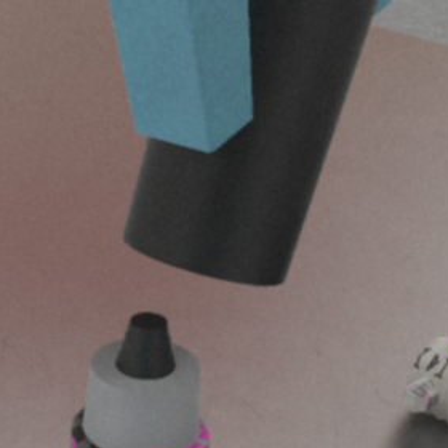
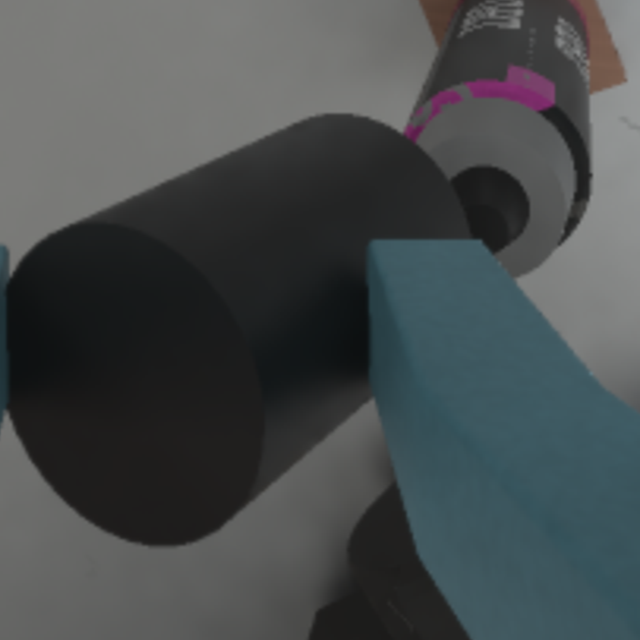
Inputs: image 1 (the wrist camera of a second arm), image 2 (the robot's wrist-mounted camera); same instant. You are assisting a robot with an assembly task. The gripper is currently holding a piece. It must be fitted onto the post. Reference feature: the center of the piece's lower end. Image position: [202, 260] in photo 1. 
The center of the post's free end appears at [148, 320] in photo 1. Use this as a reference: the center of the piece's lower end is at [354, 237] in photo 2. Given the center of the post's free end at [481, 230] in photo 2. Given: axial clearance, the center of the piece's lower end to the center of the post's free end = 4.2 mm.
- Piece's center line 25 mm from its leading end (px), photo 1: [273, 19]
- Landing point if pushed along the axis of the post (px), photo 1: [198, 294]
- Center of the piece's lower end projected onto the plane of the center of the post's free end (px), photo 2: [362, 218]
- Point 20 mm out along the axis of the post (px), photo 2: [460, 338]
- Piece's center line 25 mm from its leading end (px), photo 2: [168, 354]
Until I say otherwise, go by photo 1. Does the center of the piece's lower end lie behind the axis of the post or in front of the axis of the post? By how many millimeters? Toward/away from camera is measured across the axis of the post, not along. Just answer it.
Behind, 7 mm
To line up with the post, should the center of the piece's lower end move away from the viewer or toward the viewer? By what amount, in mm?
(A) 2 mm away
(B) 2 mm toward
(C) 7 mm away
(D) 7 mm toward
D
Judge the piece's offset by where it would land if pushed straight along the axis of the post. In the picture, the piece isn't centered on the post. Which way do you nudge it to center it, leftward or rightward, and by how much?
Leftward, 5 mm
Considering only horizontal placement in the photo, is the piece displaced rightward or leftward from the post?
It's displaced rightward.
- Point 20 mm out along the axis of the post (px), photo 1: [162, 135]
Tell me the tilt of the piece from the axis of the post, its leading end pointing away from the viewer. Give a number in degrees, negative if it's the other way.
-14
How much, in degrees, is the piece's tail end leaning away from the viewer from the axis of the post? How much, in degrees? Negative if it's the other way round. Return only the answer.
14
